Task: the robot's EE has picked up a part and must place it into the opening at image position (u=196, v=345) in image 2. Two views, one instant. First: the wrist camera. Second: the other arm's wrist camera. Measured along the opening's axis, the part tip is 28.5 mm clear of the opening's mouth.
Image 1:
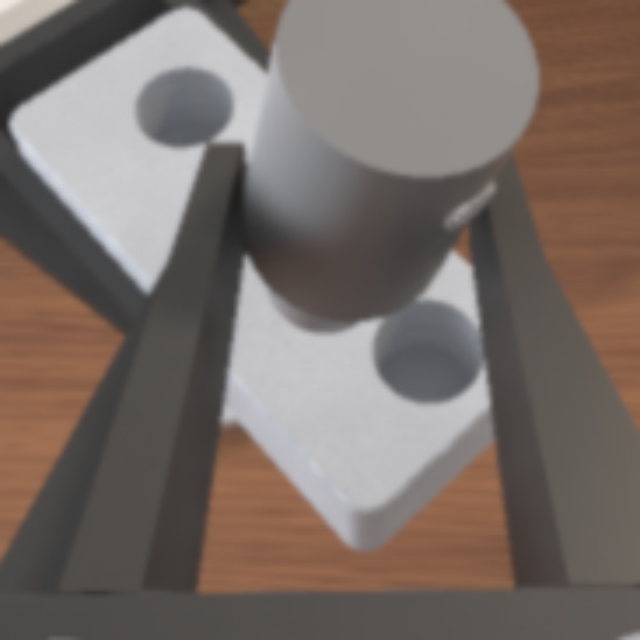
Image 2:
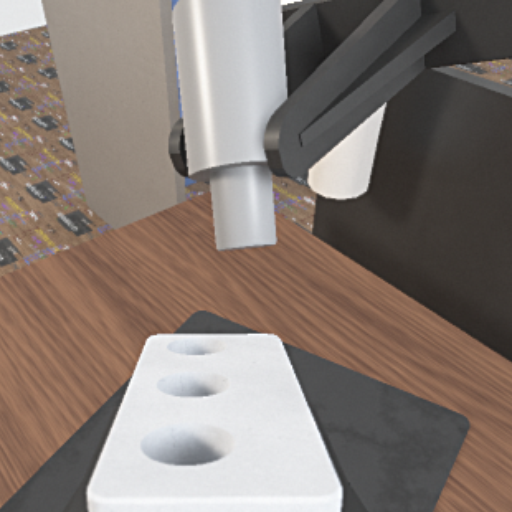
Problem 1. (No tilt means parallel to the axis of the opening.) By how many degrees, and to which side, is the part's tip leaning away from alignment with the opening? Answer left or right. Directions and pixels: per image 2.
6 degrees, right

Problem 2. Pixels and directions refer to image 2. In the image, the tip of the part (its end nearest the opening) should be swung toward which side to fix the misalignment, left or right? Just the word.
left

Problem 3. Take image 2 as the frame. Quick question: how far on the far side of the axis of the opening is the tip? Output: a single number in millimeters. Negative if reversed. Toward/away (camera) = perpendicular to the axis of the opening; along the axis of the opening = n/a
-8.5

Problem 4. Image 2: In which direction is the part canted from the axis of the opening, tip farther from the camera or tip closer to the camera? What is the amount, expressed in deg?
9° closer

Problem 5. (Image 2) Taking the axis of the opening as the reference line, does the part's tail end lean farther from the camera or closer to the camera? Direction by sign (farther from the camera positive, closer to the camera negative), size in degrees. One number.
9
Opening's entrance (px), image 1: [428, 350]
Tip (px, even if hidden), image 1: [321, 281]
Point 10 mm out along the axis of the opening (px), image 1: [431, 323]
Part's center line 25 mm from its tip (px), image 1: [355, 196]
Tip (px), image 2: [246, 247]
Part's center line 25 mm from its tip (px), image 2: [237, 142]
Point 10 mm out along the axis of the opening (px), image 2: [196, 311]
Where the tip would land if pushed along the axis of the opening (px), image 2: [244, 354]
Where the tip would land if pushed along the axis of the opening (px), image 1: [326, 365]

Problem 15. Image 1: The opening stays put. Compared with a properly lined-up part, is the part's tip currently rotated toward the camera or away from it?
The tip is rotated 3° away from the camera.

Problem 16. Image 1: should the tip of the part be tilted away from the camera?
no
